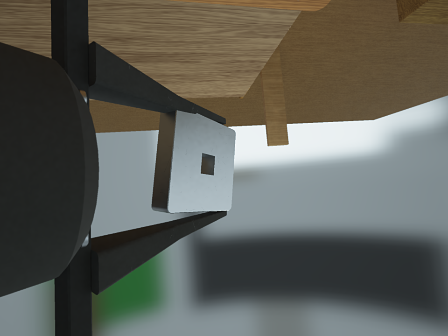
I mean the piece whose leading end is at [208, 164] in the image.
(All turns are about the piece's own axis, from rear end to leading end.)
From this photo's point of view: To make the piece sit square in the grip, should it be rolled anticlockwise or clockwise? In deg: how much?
Anticlockwise, 7.4°

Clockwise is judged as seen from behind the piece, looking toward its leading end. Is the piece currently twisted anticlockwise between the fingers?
Yes

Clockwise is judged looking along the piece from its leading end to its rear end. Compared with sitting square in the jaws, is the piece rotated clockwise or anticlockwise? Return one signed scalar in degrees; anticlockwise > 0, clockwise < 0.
-7.4

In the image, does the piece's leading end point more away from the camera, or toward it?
Toward

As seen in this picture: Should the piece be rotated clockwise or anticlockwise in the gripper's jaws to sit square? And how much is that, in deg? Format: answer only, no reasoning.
Anticlockwise, 7.4°
